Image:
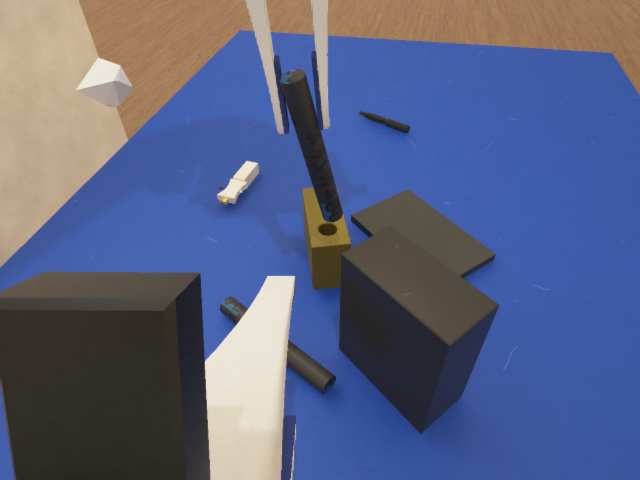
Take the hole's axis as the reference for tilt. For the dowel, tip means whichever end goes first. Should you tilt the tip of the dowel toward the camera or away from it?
toward
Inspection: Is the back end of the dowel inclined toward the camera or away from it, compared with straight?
The back end is inclined 4.5° toward the camera.
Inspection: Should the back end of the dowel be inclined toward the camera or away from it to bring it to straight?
The back end should be inclined 4.5° away from the camera.
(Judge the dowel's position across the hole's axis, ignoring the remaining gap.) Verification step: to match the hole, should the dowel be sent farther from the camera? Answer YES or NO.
YES
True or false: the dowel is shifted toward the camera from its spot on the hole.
True
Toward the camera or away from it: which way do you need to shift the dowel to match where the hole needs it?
Away
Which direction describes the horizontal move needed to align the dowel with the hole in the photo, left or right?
Left
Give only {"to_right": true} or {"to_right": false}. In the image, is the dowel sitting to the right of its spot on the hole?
{"to_right": true}
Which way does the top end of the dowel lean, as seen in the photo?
Left
